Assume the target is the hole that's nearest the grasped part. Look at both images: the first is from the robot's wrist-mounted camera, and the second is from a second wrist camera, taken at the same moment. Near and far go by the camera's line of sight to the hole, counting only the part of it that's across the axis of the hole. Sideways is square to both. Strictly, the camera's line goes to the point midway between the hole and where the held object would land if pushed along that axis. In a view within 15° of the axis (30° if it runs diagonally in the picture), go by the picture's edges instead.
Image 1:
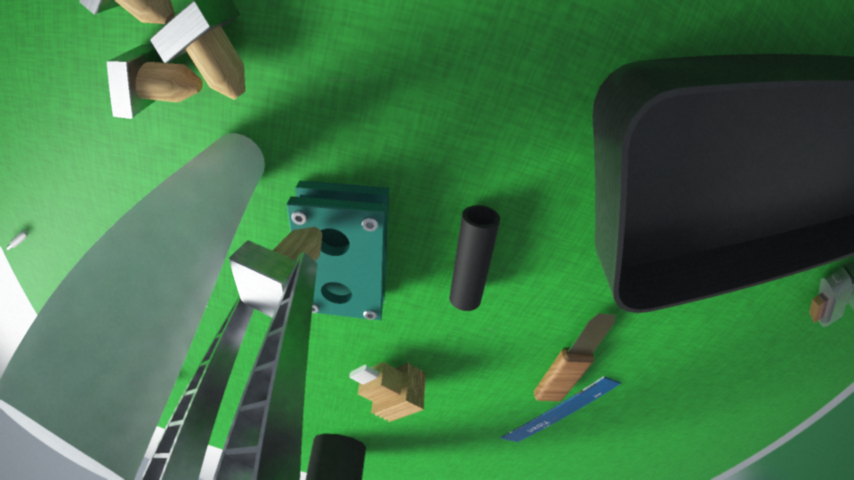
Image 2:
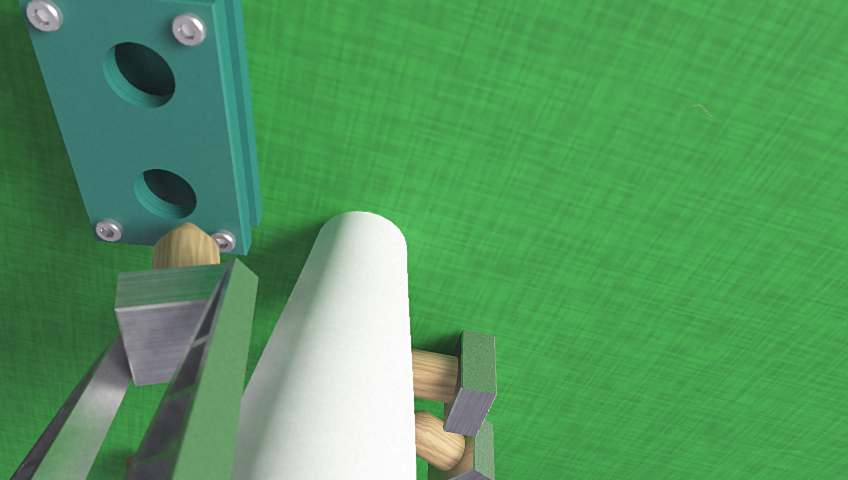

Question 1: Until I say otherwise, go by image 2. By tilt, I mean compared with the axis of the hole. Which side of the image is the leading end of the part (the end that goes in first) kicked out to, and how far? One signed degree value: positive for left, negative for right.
16°

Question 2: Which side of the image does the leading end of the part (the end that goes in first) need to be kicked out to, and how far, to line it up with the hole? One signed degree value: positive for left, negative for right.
-16°

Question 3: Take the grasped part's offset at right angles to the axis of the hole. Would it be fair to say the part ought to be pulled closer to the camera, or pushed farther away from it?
pulled

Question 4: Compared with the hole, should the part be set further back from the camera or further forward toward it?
Further forward

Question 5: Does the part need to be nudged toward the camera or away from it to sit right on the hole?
Toward it

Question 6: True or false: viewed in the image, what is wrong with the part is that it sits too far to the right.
True

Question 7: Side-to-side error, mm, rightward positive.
9 mm

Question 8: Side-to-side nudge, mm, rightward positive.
-9 mm
